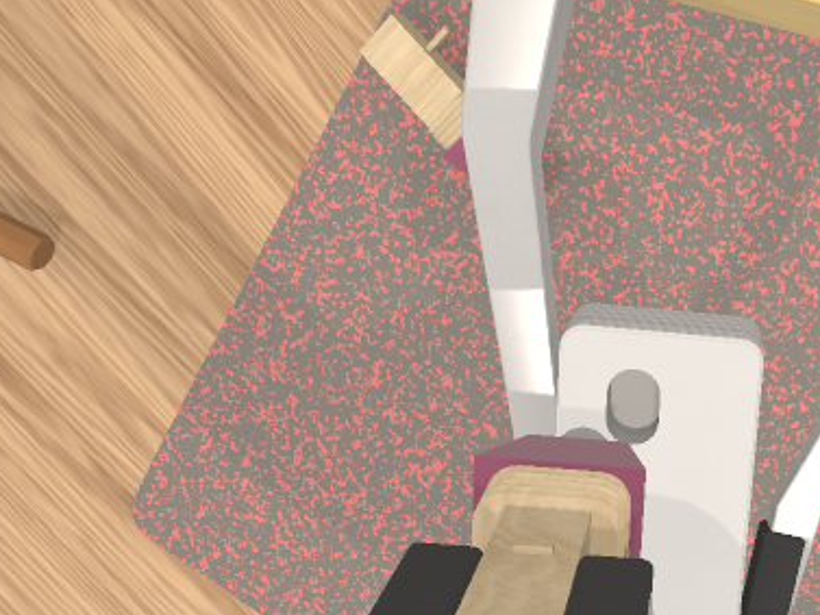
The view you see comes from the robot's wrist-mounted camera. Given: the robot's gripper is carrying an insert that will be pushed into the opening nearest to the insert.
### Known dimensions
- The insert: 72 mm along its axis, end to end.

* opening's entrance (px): [633, 407]
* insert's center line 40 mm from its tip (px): [545, 584]
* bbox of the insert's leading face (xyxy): [556, 428, 610, 502]
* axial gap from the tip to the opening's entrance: 21 mm
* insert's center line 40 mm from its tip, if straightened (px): [544, 584]
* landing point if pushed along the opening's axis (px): [597, 422]

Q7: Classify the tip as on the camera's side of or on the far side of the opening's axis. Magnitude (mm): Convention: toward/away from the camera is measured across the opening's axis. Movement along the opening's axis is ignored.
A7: far side, 4 mm

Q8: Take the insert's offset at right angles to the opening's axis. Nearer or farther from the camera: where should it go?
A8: nearer

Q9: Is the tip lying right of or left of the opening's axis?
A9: left

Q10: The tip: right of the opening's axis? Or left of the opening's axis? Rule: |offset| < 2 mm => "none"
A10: left
